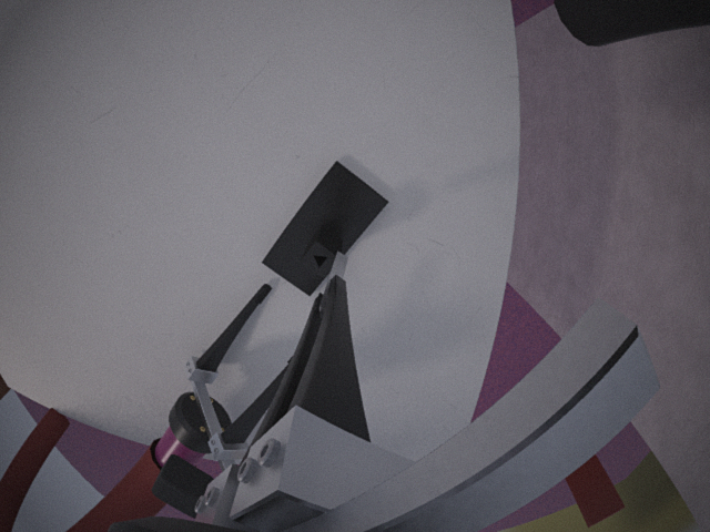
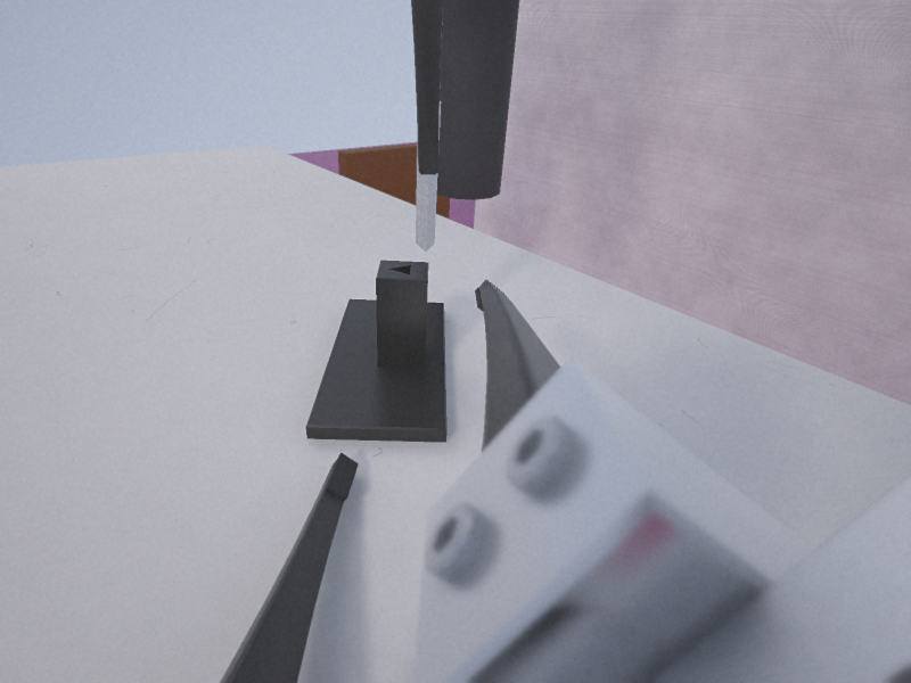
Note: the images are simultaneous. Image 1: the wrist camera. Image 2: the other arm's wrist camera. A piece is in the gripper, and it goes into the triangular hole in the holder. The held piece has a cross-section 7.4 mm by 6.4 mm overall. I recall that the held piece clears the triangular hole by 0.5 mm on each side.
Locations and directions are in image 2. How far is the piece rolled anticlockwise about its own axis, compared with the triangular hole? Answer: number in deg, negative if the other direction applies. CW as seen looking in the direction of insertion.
-24
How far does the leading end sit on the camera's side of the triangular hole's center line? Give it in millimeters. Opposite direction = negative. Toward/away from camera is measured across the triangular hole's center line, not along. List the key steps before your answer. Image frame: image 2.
Image 2: leading end at x=425, y=246, triangular hole at x=403, y=269
Image 1: leading end at x=341, y=256, triangular hole at x=320, y=260
Let g be the gap along the axis, d the offset away from image 2's camera, and s the offset to the right in image 2
s ≈ 8.2 mm
In image 2 it looks 8.9 mm out along the axis: 0.92 g + 0.39 d - 0.01 s = 8.9
In image 1 it looks -5.3 mm out along the axis: 0.37 g - 0.87 d + 0.31 s = -5.3
Solving: g = 5.0 mm, d = 11.2 mm
So: -11.2
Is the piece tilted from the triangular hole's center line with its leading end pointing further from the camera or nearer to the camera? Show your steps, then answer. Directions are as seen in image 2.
Leading end at x=425, y=246
20 mm back along its center line: x=426, y=198
If it were straight, that would be at x=427, y=195
The difference has a component of 2.7 px nearer to the camera
At about 0.75 px/mm, that's 2.7 / 0.75 = 3.6 mm
Its rear end leans asin(3.6 / 20) = 10° that way, so its leading end points further from the camera
So: further
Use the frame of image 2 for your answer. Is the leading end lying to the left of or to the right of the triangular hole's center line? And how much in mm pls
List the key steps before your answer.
Leading end at x=425, y=246, triangular hole at x=403, y=269
Gap along the axis ≈ 5.0 mm
Pushed straight in, it lands at x=425, y=259
Its miss has a component of 21.5 px to the right
Scale that way ≈ 2.62 px/mm
Offset = 21.5 / 2.62 = 8.2 mm
So: right, 8.2 mm
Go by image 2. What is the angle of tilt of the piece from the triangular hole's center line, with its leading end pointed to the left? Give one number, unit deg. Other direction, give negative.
0
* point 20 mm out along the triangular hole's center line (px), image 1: x=316, y=273
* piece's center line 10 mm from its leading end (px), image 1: x=338, y=265
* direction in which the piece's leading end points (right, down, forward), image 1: [0.10, -0.50, 0.86]
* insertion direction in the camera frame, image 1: [-0.01, -0.38, 0.93]
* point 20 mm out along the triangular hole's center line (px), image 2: x=403, y=216
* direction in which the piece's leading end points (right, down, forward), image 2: [-0.07, 0.75, 0.66]
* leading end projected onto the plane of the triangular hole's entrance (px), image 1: x=341, y=253
